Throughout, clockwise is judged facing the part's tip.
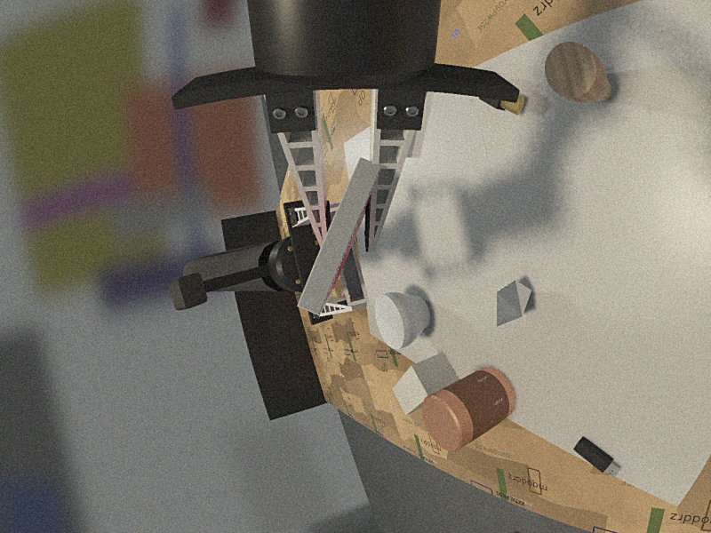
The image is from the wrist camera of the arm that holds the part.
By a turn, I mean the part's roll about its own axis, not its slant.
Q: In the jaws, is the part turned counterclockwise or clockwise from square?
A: Counterclockwise

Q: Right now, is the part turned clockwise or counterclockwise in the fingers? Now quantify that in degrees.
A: Counterclockwise, 24°
